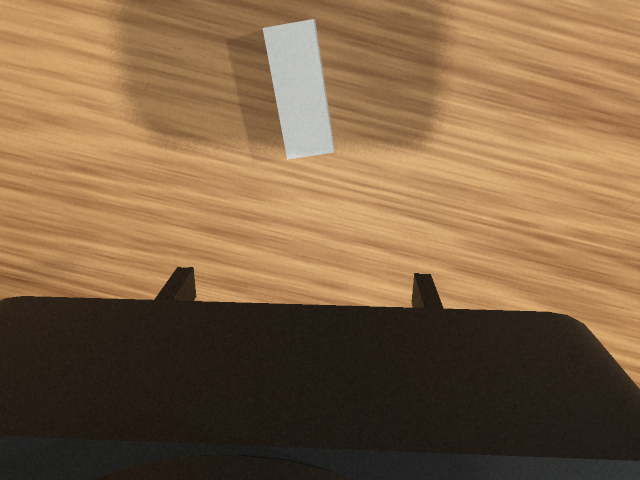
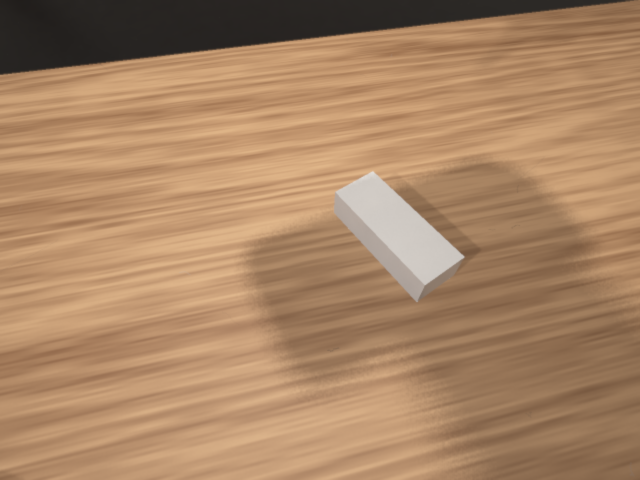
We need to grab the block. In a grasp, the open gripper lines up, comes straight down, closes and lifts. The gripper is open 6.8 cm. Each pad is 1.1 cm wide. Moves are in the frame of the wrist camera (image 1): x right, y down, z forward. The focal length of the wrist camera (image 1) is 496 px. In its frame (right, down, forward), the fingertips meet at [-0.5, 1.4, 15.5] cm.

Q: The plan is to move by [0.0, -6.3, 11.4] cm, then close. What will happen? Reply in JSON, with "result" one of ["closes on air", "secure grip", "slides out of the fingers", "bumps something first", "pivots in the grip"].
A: {"result": "secure grip"}
